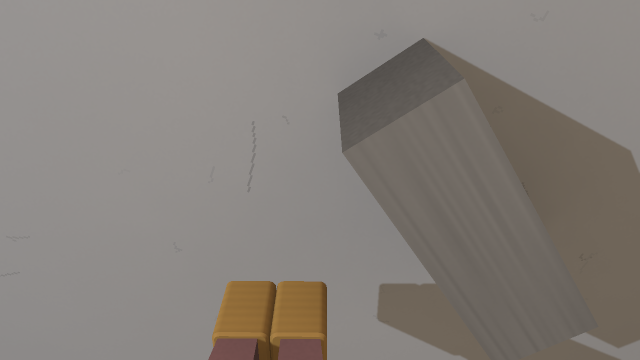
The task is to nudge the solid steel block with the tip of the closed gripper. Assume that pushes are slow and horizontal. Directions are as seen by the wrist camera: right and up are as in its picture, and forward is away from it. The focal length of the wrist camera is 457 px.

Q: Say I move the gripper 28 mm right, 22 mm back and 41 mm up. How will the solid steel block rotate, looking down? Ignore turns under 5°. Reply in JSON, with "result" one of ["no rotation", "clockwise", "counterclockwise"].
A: {"result": "clockwise"}

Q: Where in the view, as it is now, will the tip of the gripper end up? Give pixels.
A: [432, 98]

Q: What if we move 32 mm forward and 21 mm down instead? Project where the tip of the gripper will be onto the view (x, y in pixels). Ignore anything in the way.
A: [288, 348]
